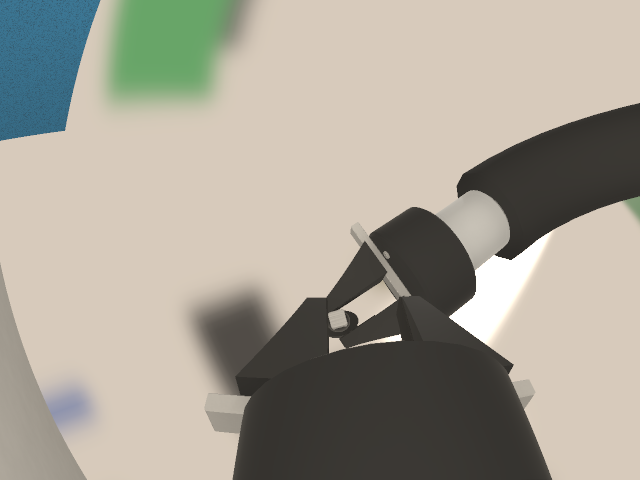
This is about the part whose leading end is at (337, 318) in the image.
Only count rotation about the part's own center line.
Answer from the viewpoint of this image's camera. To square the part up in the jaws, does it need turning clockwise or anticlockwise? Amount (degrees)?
anticlockwise, 18.5°
